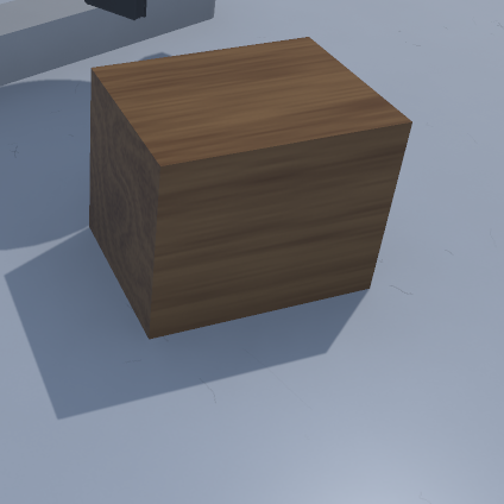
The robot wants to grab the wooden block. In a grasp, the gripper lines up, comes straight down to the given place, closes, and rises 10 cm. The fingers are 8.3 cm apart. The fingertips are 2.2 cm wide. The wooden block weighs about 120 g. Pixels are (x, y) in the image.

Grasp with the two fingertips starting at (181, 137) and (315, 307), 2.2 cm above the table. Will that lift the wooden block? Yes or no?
Yes
